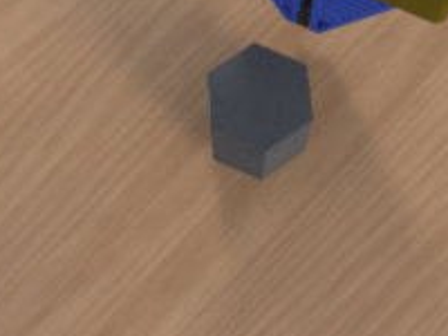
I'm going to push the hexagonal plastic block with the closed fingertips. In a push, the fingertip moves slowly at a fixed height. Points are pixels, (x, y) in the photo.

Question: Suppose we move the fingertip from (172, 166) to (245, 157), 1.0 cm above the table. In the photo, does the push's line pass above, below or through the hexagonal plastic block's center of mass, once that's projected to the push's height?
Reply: Below it

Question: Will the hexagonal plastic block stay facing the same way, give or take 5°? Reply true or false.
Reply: false
